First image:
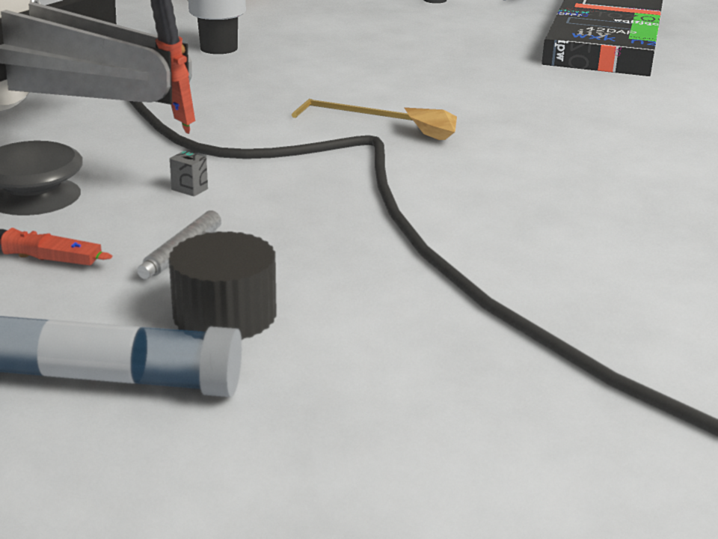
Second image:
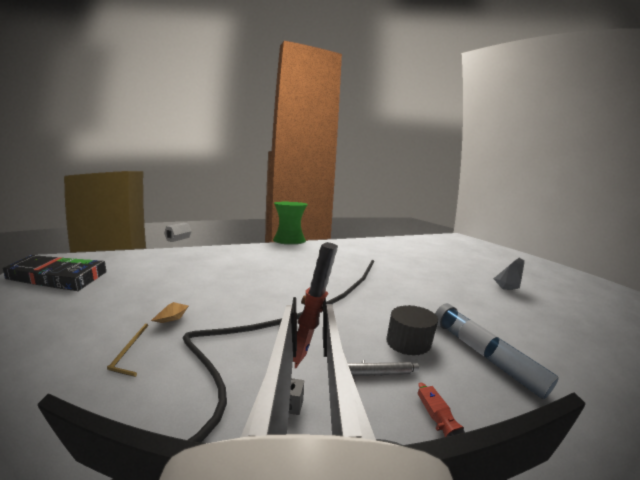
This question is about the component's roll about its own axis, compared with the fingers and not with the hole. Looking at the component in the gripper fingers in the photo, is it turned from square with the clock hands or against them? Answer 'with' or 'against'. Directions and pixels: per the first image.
with
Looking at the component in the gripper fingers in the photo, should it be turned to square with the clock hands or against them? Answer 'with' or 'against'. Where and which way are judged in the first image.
against
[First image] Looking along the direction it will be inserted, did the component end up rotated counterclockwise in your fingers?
No
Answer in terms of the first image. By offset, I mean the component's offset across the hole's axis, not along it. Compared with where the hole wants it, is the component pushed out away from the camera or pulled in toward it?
Pulled in
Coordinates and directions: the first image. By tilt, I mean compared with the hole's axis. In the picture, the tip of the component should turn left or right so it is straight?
left
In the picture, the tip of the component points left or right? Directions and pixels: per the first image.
right
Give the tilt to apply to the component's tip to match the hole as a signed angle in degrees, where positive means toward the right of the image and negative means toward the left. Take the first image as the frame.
-7°
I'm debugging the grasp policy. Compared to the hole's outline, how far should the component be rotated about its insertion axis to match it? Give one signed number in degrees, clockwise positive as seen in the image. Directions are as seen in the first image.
-13°
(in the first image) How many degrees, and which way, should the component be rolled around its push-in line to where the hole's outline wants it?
13° counterclockwise.
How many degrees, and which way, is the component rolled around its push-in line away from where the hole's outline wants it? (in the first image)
13° clockwise.
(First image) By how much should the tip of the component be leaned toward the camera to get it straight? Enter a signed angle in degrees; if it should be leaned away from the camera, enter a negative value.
9°
